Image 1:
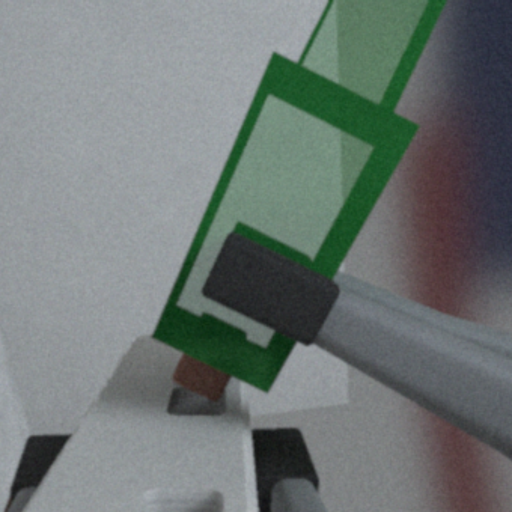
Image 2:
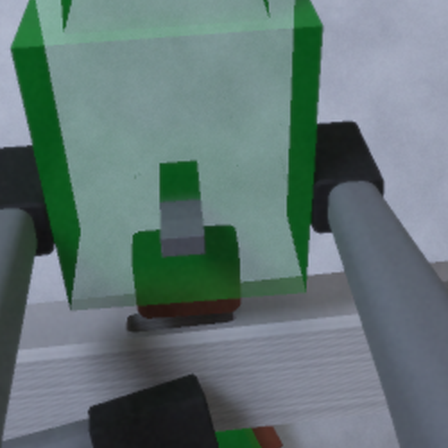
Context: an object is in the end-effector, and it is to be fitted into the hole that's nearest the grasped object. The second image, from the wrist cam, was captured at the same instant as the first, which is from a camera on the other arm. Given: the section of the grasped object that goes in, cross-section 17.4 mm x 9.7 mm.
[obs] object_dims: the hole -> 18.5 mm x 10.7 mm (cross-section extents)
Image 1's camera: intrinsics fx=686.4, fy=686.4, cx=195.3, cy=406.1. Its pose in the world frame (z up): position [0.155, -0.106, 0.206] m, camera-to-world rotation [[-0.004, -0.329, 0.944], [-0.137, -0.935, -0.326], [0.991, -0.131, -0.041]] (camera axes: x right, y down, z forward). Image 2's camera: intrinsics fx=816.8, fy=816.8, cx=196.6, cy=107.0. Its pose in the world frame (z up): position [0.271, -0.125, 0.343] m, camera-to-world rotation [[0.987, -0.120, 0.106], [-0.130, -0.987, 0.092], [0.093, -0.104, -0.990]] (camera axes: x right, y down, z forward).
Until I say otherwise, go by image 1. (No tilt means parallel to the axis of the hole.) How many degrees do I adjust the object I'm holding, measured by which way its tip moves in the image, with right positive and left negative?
25°
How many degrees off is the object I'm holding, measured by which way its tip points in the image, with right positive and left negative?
-25°
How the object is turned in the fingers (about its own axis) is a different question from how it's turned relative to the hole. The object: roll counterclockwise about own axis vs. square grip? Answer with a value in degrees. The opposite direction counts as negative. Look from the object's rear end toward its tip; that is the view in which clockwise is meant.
0
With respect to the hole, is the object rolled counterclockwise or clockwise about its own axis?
clockwise
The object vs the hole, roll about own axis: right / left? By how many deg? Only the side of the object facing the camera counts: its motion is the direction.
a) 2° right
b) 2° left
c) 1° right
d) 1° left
b
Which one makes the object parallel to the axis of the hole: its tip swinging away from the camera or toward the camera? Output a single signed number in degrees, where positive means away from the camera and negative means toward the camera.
-1
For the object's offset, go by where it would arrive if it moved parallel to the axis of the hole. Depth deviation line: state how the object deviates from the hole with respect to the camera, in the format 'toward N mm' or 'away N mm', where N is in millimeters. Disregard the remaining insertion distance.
away 2 mm
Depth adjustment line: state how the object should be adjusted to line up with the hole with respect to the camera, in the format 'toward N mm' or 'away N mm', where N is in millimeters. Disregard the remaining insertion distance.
toward 2 mm
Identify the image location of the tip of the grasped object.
[198, 380]
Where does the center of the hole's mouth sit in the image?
[197, 400]
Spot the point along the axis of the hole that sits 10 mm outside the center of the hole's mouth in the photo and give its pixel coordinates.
[197, 348]
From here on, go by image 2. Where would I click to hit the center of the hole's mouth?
[180, 317]
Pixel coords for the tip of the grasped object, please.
[188, 297]
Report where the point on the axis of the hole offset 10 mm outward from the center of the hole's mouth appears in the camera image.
[175, 260]
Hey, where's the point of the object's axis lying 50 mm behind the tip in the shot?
[167, 24]
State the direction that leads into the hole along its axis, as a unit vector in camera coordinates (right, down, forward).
[0.09, 1.00, 0.04]
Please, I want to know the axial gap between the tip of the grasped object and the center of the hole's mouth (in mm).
3 mm
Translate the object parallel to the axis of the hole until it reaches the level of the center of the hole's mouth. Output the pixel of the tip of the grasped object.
[190, 316]
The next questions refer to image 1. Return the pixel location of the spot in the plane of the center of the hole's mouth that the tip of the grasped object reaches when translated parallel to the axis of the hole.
[197, 397]
